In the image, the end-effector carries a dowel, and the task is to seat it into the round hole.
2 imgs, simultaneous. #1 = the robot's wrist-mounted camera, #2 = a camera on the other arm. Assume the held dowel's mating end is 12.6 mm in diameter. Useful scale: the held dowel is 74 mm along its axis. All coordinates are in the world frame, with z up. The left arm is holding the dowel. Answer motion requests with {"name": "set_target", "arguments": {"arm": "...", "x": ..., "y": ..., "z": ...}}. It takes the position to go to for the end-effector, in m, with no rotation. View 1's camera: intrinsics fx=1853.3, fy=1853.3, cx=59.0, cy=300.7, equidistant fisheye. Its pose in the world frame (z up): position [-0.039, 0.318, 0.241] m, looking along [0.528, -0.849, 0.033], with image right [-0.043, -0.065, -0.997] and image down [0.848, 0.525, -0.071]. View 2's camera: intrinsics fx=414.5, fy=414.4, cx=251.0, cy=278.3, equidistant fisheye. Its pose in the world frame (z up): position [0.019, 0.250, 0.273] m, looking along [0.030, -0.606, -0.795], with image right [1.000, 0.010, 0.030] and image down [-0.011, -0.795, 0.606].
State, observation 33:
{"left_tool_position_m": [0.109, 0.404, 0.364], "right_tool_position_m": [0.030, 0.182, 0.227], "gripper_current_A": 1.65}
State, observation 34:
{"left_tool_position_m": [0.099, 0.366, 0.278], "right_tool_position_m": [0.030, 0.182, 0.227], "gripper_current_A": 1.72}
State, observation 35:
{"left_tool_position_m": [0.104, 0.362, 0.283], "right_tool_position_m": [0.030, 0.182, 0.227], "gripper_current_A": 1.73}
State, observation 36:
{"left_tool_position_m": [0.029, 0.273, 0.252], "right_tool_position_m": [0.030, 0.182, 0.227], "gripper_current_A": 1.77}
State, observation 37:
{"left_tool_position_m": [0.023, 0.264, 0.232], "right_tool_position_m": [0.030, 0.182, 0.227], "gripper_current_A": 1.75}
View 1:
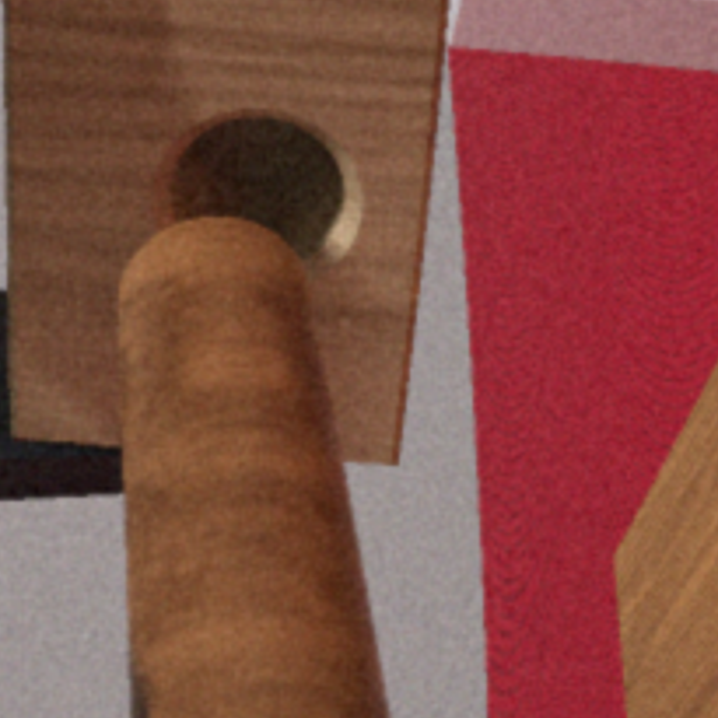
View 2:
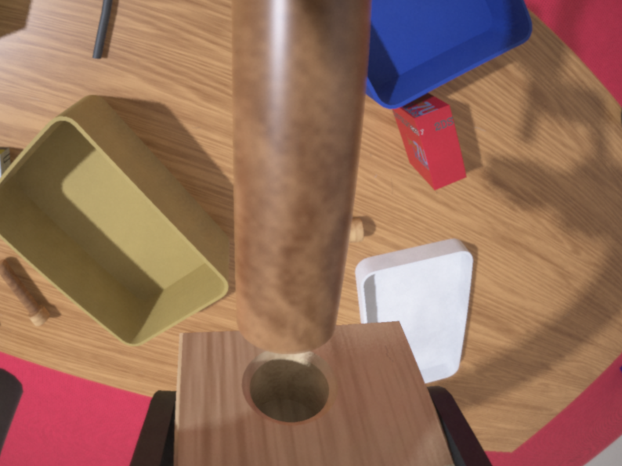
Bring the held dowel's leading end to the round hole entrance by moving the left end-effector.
{"name": "set_target", "arguments": {"arm": "left", "x": 0.025, "y": 0.247, "z": 0.228}}
